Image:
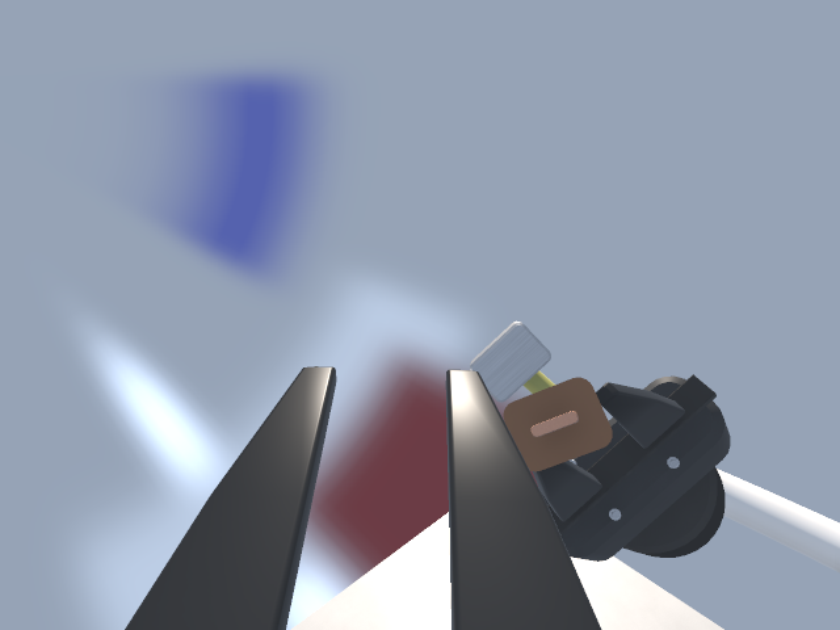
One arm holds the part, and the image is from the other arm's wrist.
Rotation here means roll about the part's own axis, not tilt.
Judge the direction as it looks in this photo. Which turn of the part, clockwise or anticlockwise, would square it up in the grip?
anticlockwise
